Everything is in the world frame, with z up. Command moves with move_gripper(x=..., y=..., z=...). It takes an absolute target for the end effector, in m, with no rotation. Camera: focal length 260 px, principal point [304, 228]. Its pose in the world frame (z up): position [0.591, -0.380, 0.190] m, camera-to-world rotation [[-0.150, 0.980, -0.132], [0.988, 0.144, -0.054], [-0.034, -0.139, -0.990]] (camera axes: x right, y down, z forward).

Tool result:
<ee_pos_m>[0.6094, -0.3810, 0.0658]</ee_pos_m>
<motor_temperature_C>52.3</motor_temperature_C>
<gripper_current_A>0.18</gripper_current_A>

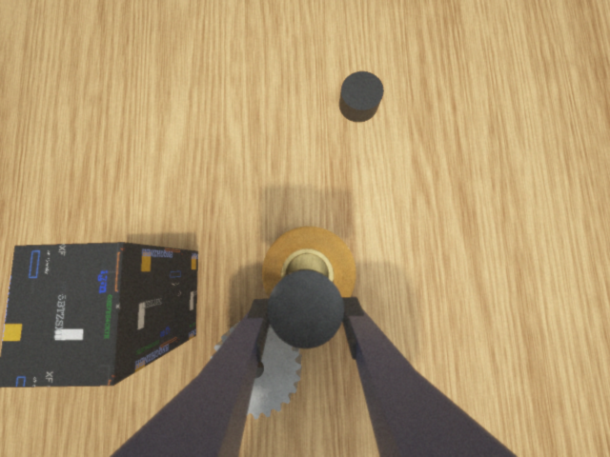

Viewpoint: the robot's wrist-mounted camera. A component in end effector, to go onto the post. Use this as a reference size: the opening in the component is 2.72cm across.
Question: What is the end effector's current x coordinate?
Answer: 0.6094 m
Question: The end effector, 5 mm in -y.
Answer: move_gripper(x=0.6094, y=-0.3860, z=0.0658)
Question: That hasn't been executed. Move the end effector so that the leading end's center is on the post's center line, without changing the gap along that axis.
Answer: move_gripper(x=0.5972, y=-0.3822, z=0.0658)
